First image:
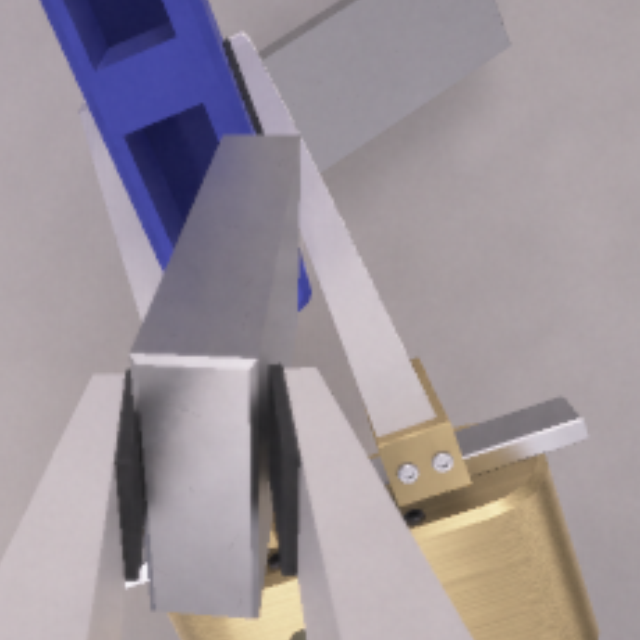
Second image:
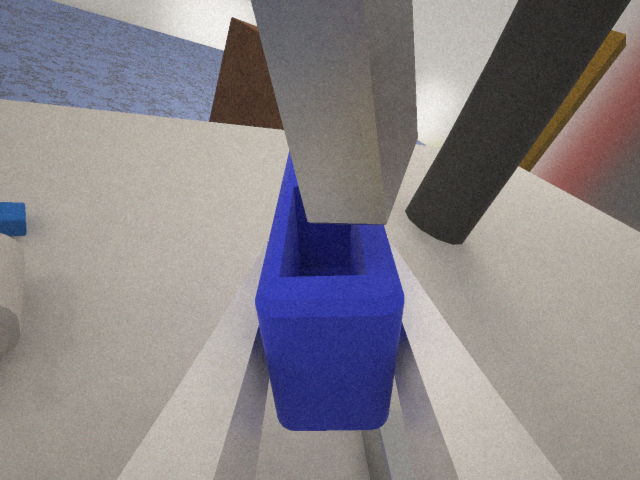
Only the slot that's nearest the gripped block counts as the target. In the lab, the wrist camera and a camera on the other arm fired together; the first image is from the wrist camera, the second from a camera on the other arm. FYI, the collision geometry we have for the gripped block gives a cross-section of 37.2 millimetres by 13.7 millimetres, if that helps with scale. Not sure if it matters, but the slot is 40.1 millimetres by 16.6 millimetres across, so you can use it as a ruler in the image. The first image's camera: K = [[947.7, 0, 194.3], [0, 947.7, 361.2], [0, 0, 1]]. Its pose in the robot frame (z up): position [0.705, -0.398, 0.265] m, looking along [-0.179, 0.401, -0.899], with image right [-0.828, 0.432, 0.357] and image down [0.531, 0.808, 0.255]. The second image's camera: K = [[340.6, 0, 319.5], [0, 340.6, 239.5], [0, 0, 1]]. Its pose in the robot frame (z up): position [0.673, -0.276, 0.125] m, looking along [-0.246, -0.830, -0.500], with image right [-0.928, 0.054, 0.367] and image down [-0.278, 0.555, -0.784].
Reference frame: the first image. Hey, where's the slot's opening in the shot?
(202, 213)
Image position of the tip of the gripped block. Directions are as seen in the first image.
(262, 231)
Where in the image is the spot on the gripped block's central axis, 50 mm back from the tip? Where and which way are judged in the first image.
(230, 366)
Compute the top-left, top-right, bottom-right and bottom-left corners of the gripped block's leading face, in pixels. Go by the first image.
(228, 137), (296, 138), (293, 317), (232, 314)
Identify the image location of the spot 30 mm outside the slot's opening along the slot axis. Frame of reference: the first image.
(202, 267)
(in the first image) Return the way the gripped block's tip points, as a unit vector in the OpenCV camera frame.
[0.15, -0.50, 0.85]
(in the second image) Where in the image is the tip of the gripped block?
(372, 177)
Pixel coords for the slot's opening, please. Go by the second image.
(322, 221)
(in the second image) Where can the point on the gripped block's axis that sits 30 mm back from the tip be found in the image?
(350, 3)
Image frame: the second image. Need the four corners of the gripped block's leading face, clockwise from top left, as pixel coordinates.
(365, 146), (414, 143), (383, 225), (314, 223)
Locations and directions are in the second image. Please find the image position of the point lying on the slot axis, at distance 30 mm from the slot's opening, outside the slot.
(317, 83)
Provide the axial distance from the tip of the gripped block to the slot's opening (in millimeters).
12.5 mm
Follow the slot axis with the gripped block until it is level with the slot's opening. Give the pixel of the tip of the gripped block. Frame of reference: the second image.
(369, 228)
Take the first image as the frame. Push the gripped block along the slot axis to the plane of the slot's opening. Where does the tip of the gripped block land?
(259, 211)
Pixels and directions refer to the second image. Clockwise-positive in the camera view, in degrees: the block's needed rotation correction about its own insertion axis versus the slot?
-20.4°
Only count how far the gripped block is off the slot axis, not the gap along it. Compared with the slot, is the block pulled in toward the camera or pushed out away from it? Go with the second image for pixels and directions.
Pulled in
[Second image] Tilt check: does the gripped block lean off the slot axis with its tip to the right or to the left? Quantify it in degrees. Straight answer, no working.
Right, 9.3 degrees
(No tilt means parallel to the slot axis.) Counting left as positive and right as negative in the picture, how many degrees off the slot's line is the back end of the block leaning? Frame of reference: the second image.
9.3°
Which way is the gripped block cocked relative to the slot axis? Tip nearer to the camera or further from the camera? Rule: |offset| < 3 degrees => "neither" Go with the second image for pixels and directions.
neither
